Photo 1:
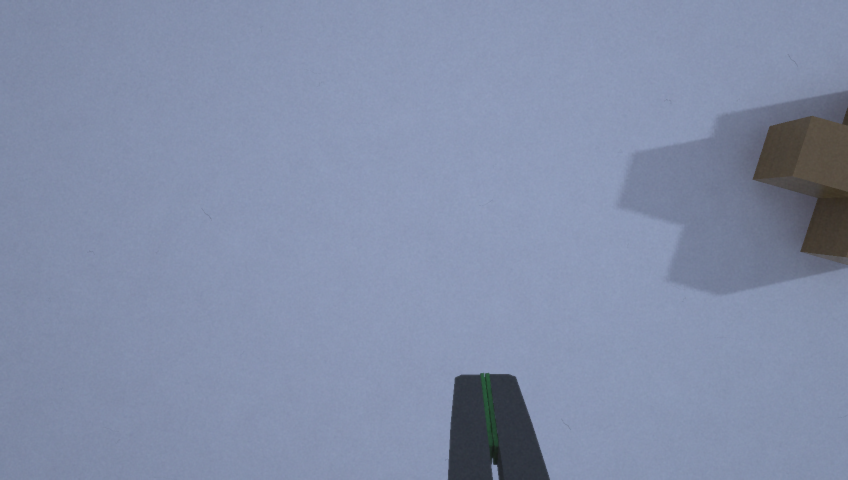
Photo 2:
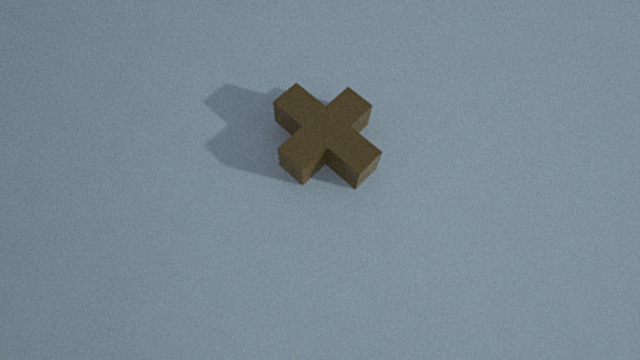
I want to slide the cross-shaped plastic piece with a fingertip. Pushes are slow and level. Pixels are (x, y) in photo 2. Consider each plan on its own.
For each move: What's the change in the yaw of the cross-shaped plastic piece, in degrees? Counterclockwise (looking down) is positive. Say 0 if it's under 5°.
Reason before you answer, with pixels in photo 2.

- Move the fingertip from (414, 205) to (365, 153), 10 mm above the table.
Center of mass: (325, 135)
Looking along the push, its line passes 15 mm right of the center of mass.
Pushing on the right turns it counterclockwise.
Answer: 7

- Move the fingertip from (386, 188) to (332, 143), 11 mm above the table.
Center of mass: (325, 135)
The line of the push goes through the center of mass.
That leaves almost no lever to turn it.
Answer: 0

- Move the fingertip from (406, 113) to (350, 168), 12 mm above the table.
Center of mass: (325, 135)
Looking along the push, its line passes 30 mm left of the center of mass.
Pushing on the left turns it clockwise.
Answer: -35

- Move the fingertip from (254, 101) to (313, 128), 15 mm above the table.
Center of mass: (325, 135)
The line of the push goes through the center of mass.
That leaves almost no lever to turn it.
Answer: 0

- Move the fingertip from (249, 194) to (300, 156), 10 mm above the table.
Center of mass: (325, 135)
The line of the push goes through the center of mass.
That leaves almost no lever to turn it.
Answer: 0

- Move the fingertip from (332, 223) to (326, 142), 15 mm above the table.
Center of mass: (325, 135)
The line of the push goes through the center of mass.
That leaves almost no lever to turn it.
Answer: 0
